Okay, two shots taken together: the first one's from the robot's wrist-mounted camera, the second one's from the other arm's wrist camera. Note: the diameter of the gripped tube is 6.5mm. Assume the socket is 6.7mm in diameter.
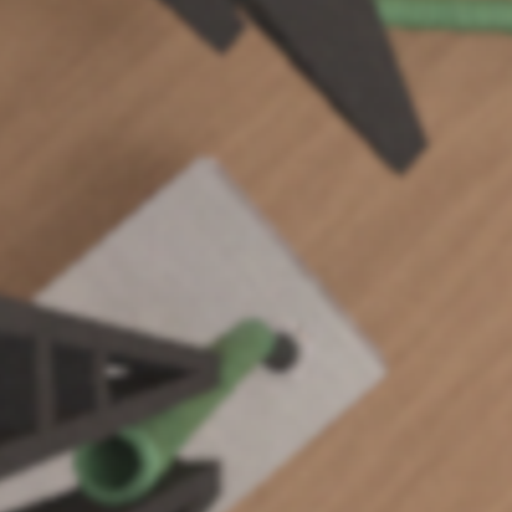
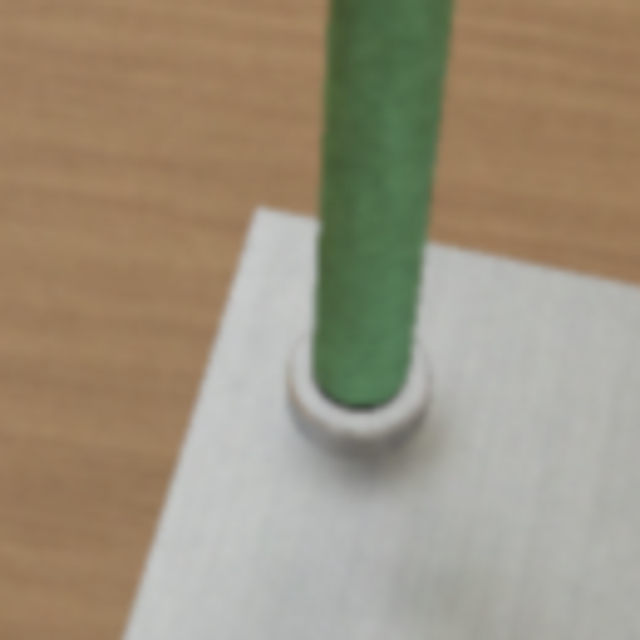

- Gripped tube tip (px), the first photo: (251, 338)
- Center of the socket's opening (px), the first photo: (278, 352)
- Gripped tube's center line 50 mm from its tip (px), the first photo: (210, 375)
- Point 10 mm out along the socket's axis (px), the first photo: (273, 358)
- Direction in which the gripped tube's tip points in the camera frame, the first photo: [-0.01, 0.00, 1.00]
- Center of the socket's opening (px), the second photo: (359, 371)
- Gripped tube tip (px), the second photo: (361, 360)
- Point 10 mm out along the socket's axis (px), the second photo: (366, 288)
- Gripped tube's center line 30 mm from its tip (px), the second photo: (387, 54)
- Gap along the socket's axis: 8 mm
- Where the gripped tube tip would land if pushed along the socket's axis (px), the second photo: (355, 427)
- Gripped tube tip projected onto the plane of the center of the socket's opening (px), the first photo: (257, 334)
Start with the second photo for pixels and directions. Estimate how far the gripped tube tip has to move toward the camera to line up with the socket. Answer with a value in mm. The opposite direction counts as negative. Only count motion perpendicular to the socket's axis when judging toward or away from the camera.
-4
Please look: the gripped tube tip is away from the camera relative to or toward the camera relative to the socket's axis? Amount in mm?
Toward, 4 mm
